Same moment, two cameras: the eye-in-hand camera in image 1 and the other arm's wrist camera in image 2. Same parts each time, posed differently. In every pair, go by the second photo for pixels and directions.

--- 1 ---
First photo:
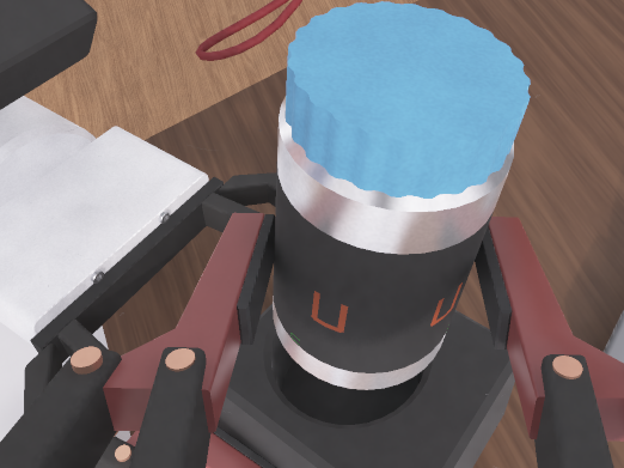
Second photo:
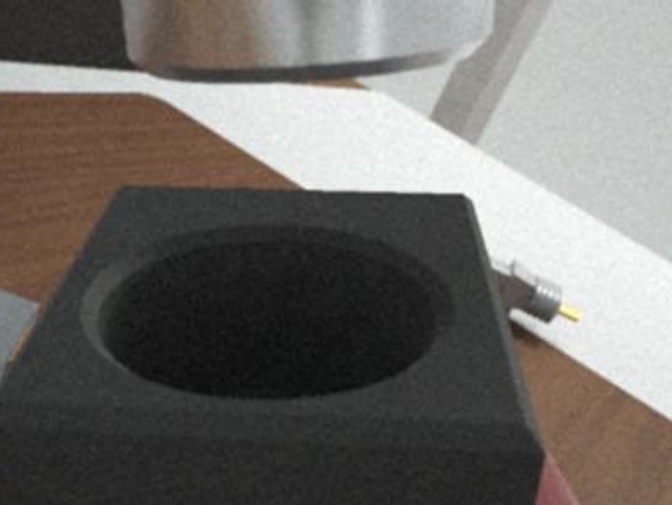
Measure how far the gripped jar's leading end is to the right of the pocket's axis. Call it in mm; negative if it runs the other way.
5
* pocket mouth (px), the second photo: [267, 297]

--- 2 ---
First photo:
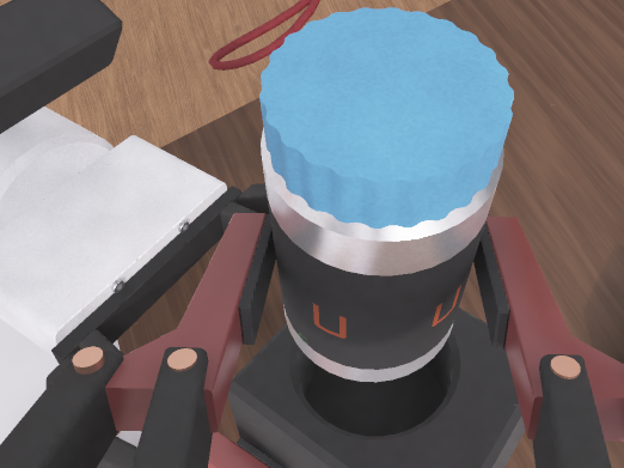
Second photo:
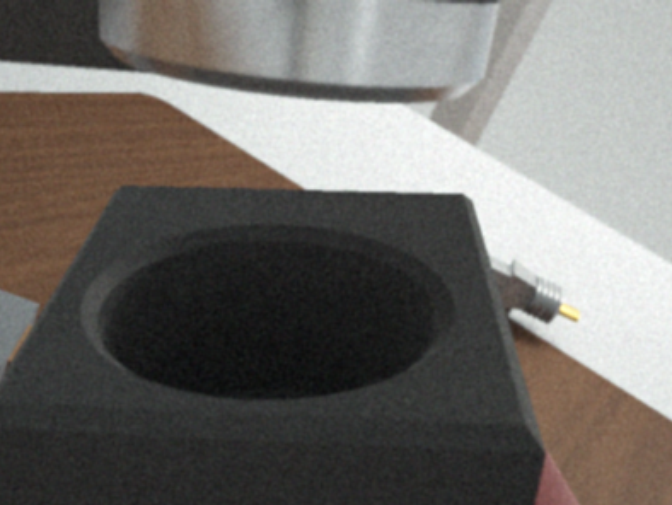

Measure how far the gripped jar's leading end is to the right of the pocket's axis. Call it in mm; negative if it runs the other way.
3
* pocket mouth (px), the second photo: [267, 297]

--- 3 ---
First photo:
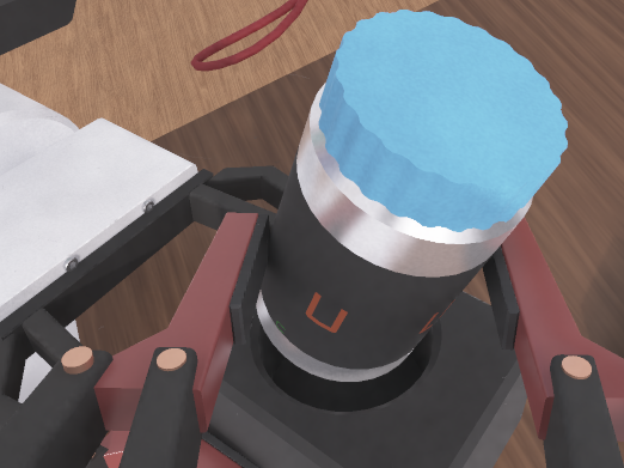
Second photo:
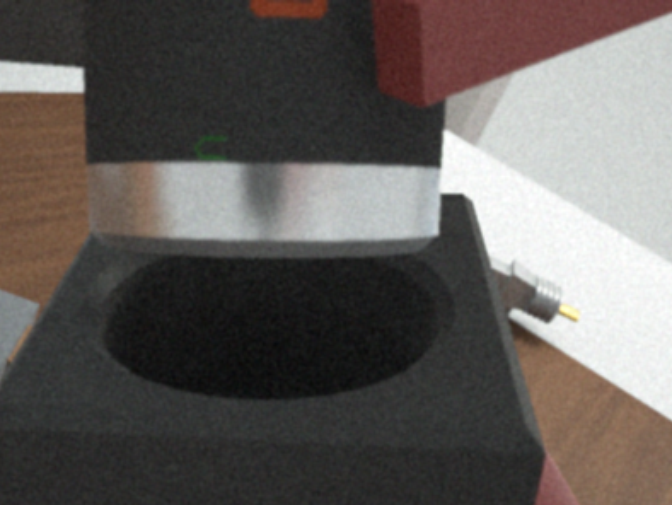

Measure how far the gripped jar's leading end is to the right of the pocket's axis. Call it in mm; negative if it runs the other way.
-1
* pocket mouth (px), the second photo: [267, 297]
